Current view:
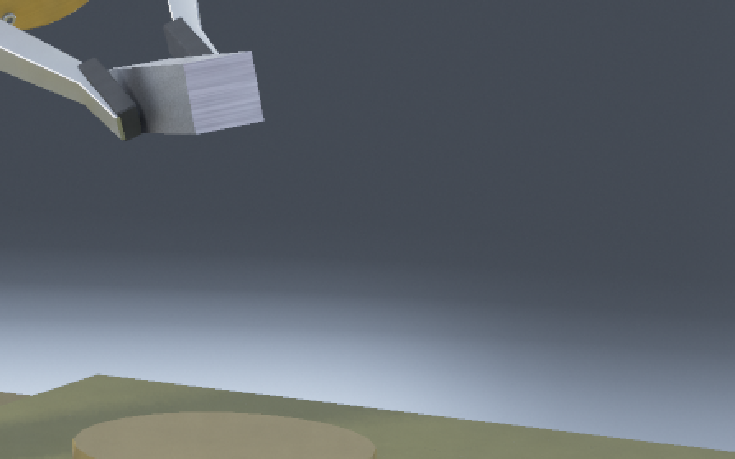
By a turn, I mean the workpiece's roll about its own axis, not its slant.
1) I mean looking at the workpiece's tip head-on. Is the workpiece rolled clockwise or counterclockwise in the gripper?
Clockwise
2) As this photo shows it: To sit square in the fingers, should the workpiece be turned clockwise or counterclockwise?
Counterclockwise
